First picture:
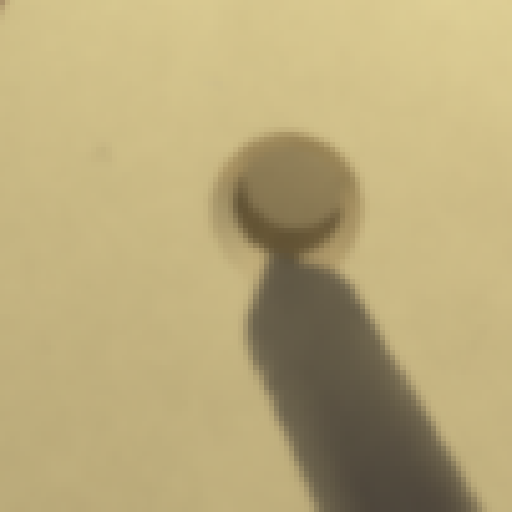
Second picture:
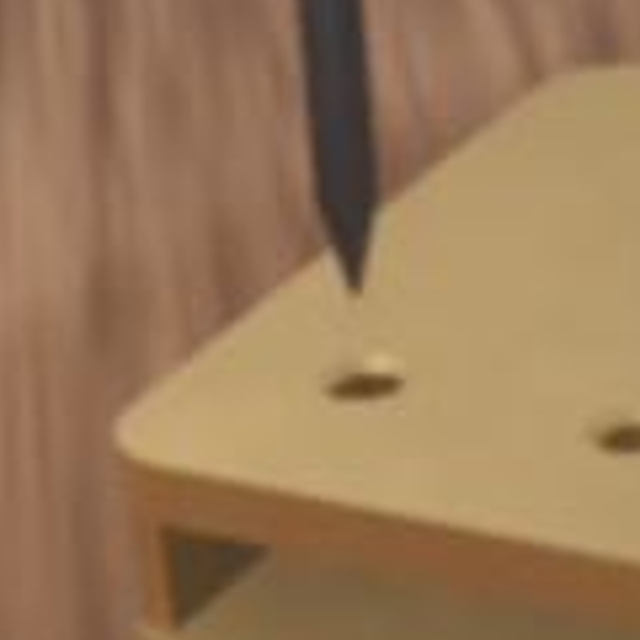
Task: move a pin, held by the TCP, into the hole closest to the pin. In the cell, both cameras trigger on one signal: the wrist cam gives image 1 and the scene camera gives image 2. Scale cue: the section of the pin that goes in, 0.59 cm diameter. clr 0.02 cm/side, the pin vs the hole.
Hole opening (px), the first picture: (286, 209)
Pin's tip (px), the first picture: (272, 262)
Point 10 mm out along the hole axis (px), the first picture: (265, 275)
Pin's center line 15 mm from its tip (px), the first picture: (329, 375)
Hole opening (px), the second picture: (365, 377)
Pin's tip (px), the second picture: (355, 294)
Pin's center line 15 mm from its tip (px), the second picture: (340, 126)
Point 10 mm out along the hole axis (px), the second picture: (353, 276)
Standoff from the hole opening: 8.2 mm
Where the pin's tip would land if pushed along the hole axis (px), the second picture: (365, 376)
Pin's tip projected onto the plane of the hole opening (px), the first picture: (288, 209)
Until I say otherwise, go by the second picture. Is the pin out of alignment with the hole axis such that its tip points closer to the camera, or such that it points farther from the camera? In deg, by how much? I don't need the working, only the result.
17° closer
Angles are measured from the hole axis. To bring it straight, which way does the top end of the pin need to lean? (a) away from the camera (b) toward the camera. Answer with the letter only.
b
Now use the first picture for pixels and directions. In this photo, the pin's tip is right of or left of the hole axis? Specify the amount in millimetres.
0.1 mm right
